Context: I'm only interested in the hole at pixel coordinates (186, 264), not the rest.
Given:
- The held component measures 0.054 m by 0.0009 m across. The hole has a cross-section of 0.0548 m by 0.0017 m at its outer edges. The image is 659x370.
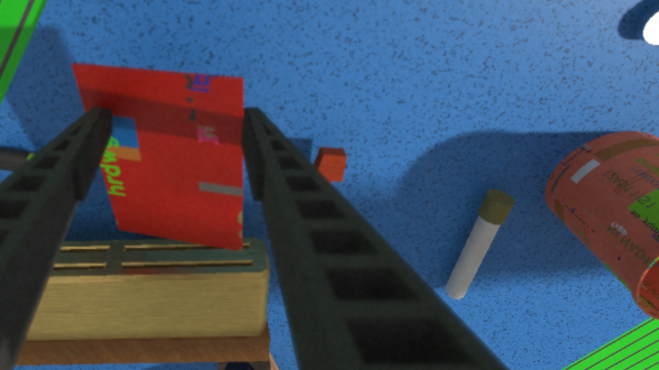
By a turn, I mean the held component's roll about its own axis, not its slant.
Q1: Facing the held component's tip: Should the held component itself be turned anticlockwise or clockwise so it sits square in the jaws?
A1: clockwise
